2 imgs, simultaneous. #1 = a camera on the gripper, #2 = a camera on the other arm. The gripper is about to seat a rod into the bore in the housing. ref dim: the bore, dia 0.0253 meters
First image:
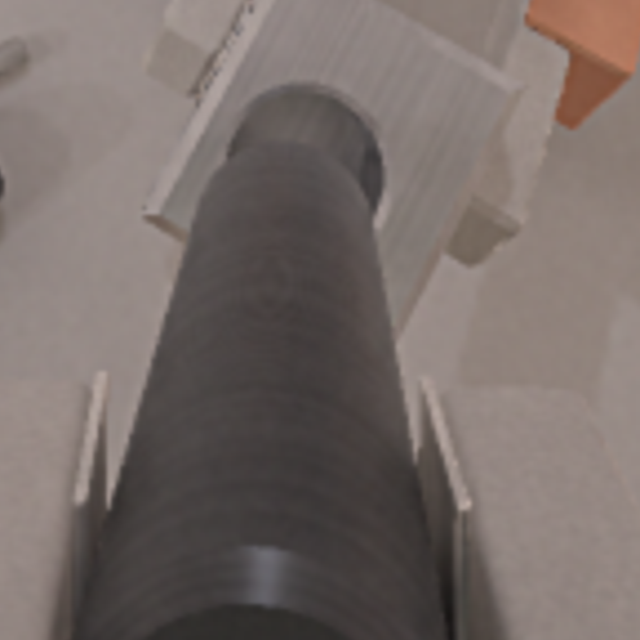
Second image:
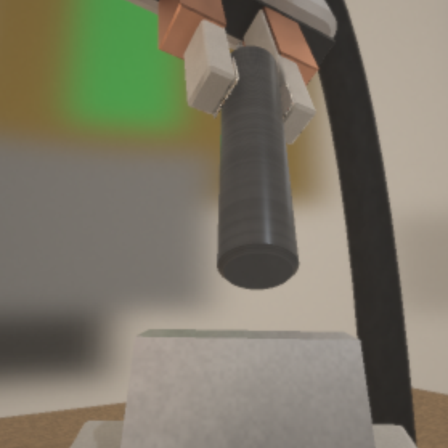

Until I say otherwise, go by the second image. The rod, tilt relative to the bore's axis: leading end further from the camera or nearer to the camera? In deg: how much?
Nearer, 7°

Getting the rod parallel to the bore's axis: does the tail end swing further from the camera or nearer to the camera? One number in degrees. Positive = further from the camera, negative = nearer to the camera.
-7

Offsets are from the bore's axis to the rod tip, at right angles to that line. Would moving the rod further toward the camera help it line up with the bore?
Yes

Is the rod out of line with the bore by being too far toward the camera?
No

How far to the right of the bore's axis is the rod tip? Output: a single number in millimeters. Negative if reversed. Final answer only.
1.9

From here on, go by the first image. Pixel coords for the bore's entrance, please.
[304, 175]

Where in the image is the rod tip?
[283, 229]

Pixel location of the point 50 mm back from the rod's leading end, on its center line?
[275, 384]

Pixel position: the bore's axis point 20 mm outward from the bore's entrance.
[312, 196]

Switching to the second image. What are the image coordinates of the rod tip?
[258, 272]

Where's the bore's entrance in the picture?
[252, 364]

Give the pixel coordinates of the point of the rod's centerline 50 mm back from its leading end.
[253, 153]

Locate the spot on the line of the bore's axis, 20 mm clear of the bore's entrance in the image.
[251, 289]

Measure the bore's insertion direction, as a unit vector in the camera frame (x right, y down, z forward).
[-0.01, 0.83, -0.56]

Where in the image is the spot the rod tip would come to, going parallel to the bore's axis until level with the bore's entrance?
[260, 369]

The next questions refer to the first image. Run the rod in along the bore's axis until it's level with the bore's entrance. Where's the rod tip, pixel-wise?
[277, 196]

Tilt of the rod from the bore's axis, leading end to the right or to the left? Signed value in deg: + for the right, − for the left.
3

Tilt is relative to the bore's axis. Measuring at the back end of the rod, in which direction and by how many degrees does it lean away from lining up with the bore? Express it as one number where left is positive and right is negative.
+3°
